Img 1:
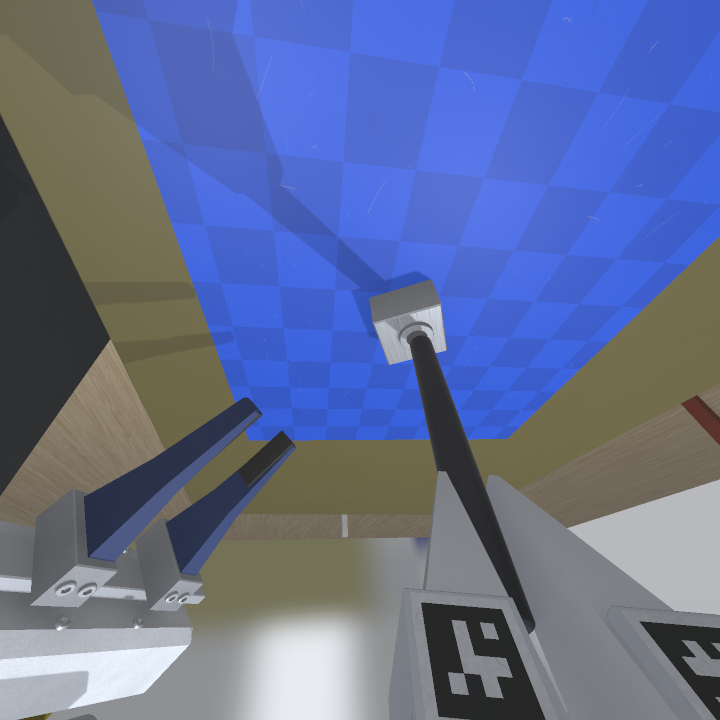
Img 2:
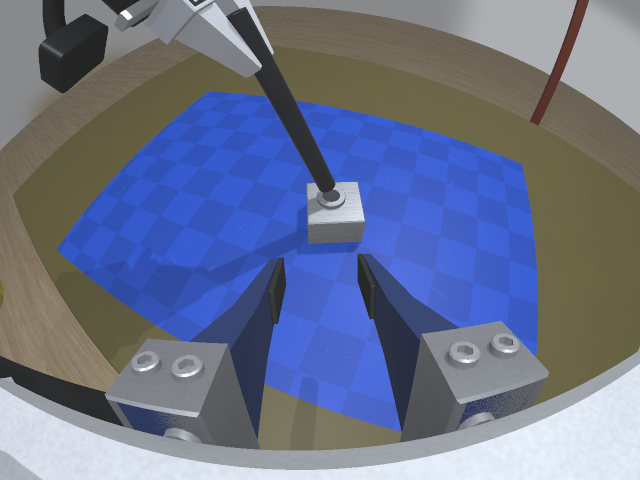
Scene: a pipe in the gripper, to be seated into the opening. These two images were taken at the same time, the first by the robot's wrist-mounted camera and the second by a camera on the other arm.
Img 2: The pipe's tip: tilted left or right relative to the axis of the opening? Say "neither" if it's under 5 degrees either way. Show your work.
Tip at (327, 185)
50 mm back along its center line: (300, 134)
If it were straight, that would be at (328, 129)
The difference has a component of 27.3 px left
At about 1.61 px/mm, that's 27.3 / 1.61 = 17.0 mm
Its tail end leans asin(17.0 / 50) = 20° that way, so its tip points right
So: Right
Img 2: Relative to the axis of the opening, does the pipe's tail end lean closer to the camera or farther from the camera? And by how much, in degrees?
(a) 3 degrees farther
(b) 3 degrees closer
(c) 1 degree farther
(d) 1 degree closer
b
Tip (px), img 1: (420, 345)
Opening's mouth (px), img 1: (416, 338)
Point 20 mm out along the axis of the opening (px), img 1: (423, 361)
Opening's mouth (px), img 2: (331, 195)
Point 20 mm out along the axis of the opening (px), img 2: (332, 176)
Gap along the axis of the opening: 9.6 mm
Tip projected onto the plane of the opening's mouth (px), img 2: (326, 194)
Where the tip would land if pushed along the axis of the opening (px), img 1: (417, 334)
